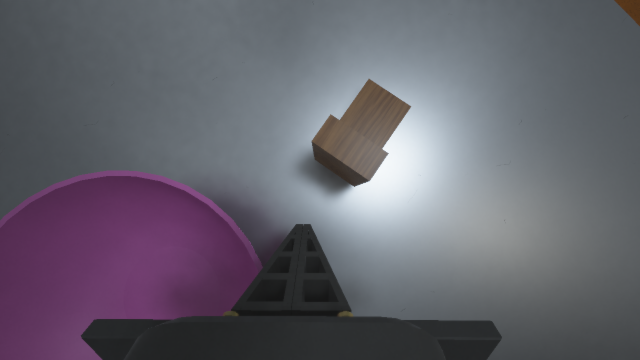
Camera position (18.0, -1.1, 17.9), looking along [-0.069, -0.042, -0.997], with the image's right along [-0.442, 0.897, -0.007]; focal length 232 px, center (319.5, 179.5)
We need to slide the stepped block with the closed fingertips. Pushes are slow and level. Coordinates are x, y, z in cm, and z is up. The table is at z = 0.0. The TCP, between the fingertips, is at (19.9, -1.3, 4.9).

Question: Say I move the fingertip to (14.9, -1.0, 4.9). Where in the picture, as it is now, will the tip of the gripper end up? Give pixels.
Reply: (347, 150)

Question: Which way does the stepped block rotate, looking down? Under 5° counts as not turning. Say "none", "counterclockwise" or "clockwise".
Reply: none
